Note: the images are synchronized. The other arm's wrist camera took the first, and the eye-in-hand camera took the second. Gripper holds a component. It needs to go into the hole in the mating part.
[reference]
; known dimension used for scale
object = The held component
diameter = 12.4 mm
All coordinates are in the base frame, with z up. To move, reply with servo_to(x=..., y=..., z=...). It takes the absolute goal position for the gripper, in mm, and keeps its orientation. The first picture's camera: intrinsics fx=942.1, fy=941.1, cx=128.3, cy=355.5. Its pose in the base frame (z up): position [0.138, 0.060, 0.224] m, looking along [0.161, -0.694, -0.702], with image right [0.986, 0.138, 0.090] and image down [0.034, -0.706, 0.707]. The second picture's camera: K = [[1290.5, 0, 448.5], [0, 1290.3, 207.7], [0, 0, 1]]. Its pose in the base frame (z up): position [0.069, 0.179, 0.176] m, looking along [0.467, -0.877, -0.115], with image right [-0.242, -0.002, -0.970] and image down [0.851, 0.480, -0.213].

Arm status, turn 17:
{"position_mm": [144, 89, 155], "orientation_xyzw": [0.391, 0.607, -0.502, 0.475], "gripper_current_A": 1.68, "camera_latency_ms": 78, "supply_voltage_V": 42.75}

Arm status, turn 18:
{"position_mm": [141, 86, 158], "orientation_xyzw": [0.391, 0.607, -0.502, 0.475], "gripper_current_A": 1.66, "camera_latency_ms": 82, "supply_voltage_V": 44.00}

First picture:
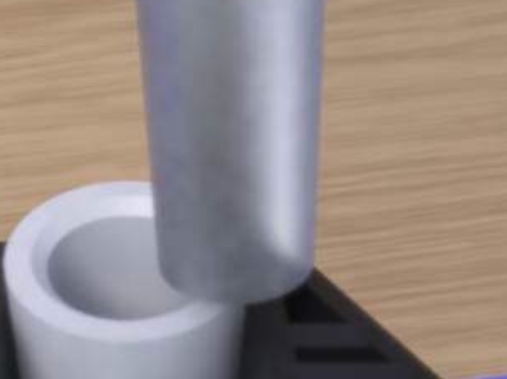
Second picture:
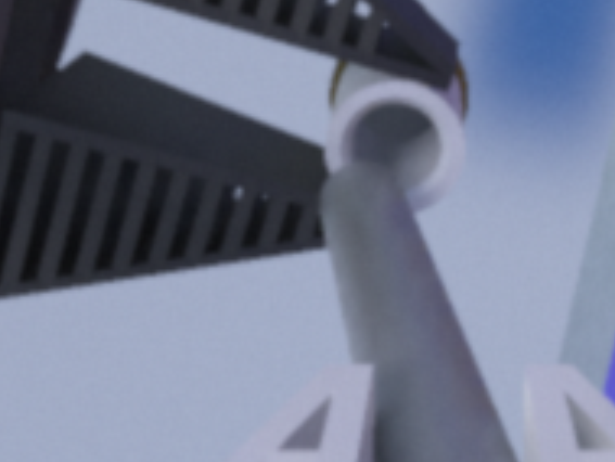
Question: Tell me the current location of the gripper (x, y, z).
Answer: [141, 86, 158]
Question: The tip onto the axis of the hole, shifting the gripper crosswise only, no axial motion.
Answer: servo_to(x=133, y=85, z=155)
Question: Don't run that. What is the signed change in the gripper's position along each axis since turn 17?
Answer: [-3, -3, 3]
